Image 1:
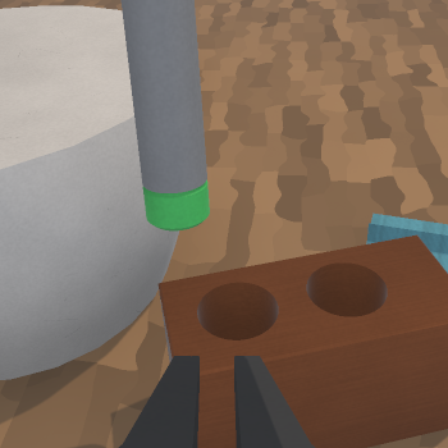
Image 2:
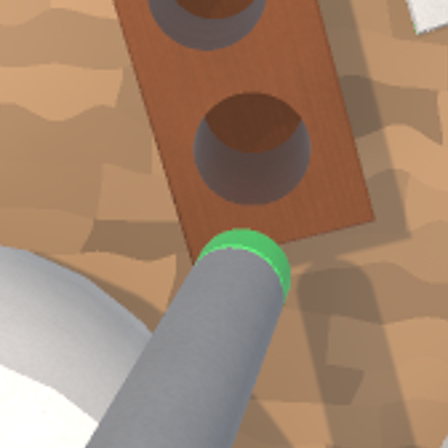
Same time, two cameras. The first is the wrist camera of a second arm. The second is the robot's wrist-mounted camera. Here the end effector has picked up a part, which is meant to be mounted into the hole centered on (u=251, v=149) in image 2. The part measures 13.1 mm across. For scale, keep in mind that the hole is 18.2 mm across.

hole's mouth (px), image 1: (237, 309)
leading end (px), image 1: (178, 218)
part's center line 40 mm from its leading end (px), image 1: (159, 22)
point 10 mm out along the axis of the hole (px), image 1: (235, 275)
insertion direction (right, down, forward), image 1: [0.07, 0.85, 0.52]
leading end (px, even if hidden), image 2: (244, 271)
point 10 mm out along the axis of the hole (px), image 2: (251, 166)
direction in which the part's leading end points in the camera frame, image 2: [0.27, -0.27, 0.92]
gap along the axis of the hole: 24.9 mm
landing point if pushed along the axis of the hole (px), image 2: (247, 217)
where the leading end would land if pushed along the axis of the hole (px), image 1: (189, 307)
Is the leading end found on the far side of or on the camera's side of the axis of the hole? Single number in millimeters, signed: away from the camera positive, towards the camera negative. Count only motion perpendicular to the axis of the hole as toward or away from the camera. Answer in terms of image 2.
11.0
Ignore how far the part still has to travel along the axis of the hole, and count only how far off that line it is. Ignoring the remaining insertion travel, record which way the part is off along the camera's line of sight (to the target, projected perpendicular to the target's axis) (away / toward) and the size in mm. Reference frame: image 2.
Away, 11.0 mm
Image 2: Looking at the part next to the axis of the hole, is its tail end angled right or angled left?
left
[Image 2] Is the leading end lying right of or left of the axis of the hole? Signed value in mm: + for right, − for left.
-0.3
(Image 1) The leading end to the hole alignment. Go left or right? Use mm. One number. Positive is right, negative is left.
10.8
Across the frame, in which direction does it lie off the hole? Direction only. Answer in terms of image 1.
left
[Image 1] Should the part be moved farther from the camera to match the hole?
No
